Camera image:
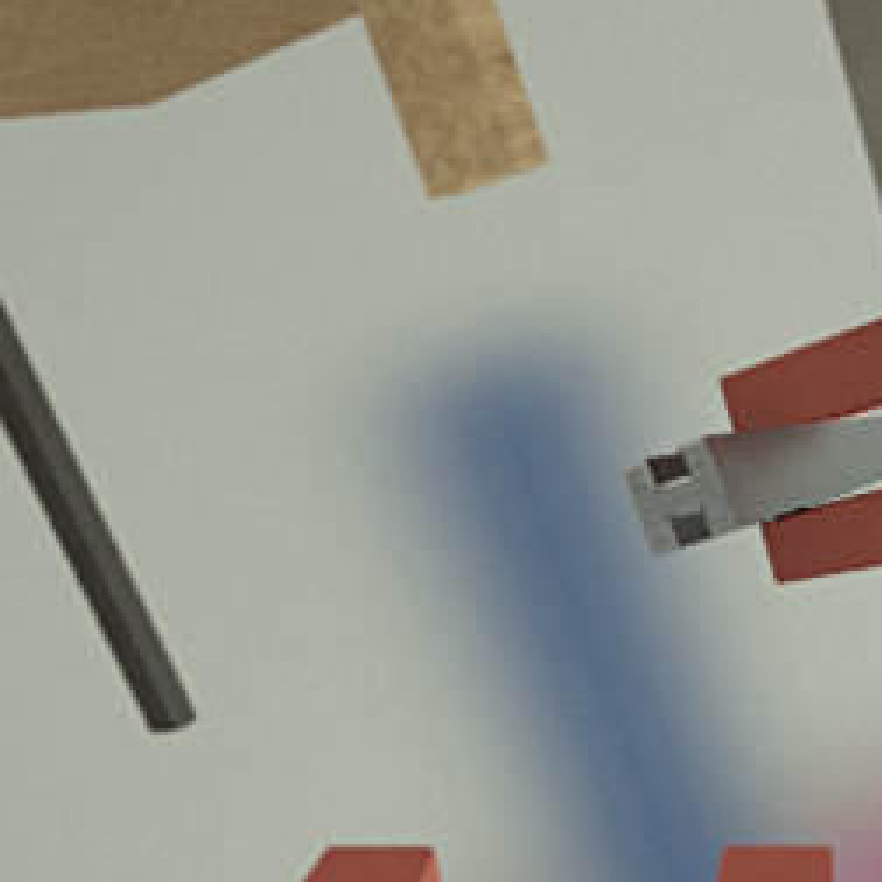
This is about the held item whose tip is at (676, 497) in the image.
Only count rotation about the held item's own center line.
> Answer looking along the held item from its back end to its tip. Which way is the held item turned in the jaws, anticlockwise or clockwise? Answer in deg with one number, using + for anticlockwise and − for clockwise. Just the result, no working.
-5
